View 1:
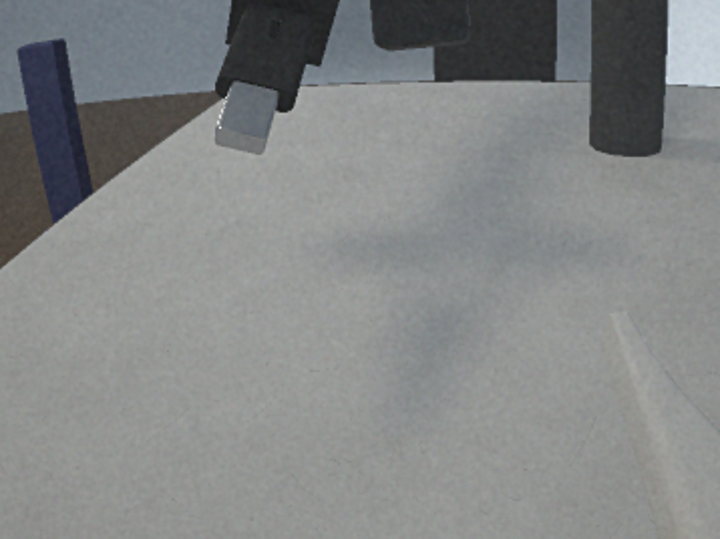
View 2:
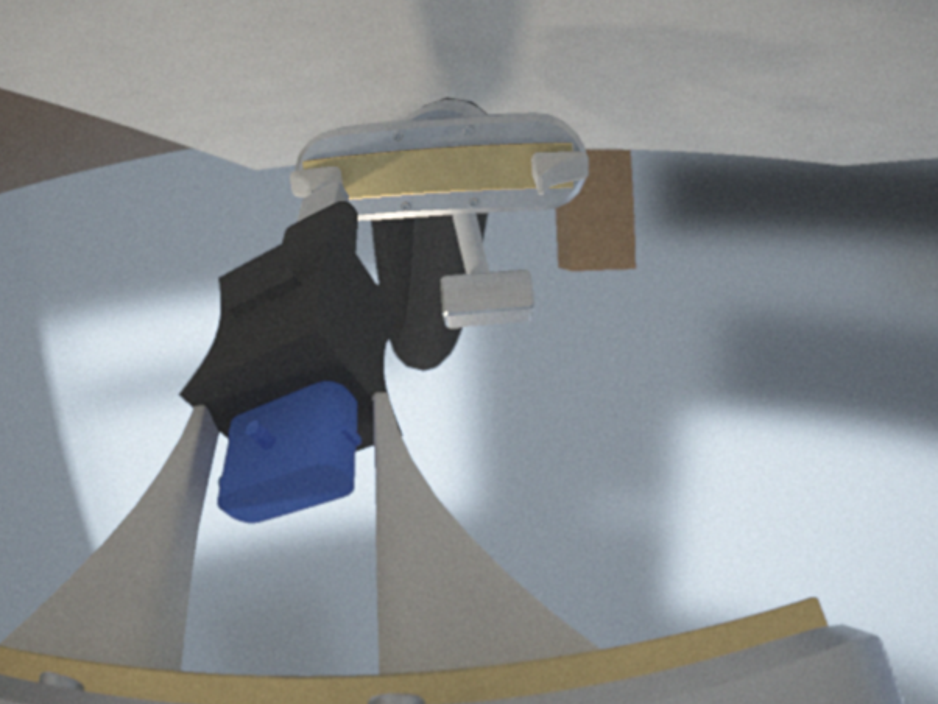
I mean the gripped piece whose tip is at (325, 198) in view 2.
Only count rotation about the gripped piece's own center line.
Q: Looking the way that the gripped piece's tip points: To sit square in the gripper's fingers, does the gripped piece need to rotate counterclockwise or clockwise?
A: clockwise
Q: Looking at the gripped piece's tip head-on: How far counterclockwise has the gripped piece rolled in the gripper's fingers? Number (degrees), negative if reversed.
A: -23
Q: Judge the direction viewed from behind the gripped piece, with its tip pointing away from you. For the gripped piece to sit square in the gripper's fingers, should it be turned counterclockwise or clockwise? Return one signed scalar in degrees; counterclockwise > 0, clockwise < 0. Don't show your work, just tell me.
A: -23
